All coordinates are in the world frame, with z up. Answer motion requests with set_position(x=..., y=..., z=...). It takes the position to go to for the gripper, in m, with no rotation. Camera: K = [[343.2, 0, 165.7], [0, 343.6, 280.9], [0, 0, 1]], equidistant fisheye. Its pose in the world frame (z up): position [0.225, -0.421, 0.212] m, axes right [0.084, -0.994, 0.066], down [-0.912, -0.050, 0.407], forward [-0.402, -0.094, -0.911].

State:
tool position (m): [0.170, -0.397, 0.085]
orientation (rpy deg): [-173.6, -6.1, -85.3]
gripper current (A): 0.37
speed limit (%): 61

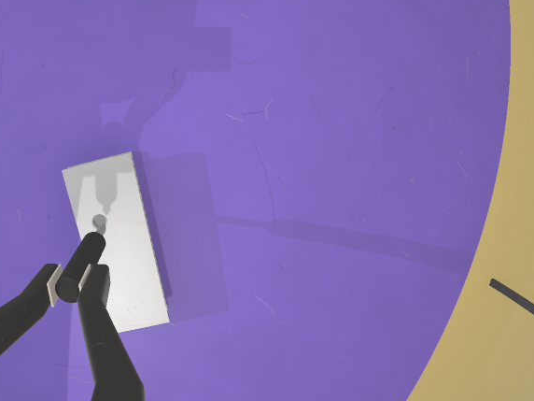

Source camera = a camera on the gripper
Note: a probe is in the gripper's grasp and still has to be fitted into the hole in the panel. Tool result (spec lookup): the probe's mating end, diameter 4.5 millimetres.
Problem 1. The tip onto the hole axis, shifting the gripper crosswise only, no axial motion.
set_position(x=0.169, y=-0.393, z=0.085)
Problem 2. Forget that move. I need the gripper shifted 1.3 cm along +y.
set_position(x=0.170, y=-0.384, z=0.085)
